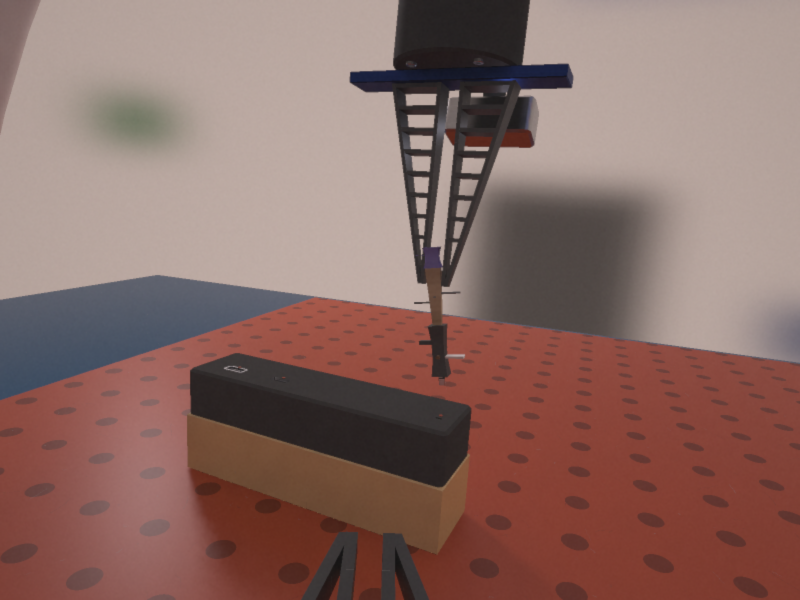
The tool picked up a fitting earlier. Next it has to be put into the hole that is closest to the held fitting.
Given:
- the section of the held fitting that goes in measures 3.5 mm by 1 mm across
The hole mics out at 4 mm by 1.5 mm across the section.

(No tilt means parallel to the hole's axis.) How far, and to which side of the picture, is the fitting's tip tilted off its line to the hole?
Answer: 9° to the right

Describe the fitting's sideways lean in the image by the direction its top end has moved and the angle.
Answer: Left, 9°

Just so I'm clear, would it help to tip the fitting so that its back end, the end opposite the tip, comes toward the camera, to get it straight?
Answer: Yes
